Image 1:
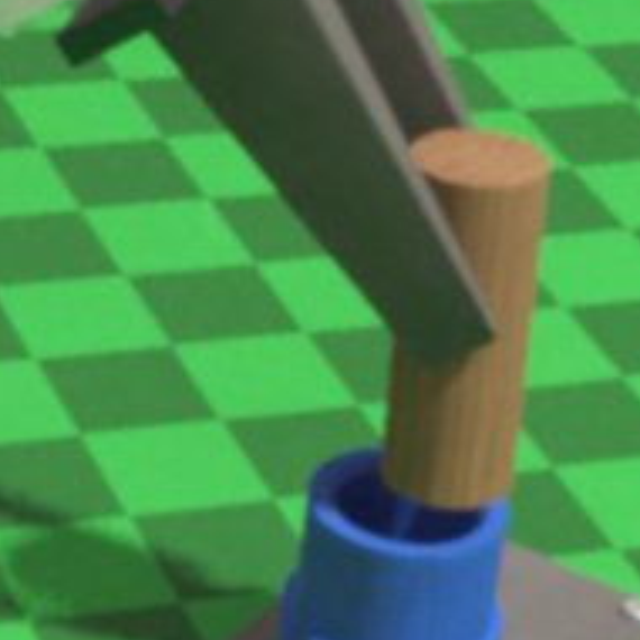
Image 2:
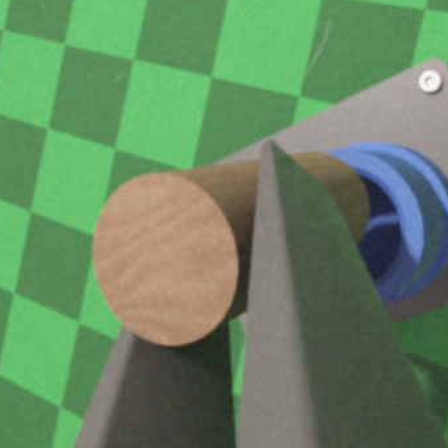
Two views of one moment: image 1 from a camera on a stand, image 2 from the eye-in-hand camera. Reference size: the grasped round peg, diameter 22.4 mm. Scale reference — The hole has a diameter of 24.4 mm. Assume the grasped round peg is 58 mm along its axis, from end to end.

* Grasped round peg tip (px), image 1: [446, 475]
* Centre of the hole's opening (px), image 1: [408, 500]
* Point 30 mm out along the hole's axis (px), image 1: [430, 345]
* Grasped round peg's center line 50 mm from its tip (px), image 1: [475, 202]
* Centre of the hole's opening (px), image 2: [341, 230]
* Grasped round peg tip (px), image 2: [316, 206]
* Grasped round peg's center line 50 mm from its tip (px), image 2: [191, 248]
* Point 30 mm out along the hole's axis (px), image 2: [286, 245]
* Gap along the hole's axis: 7.2 mm
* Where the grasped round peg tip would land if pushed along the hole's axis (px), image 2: [327, 204]
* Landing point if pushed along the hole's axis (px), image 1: [441, 511]

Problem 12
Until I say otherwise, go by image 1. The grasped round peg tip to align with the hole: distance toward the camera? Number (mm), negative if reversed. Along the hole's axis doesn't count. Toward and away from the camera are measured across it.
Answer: -1.9

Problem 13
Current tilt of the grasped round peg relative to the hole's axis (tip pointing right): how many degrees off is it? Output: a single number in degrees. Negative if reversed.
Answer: 2

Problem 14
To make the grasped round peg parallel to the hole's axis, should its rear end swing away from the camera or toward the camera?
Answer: Toward
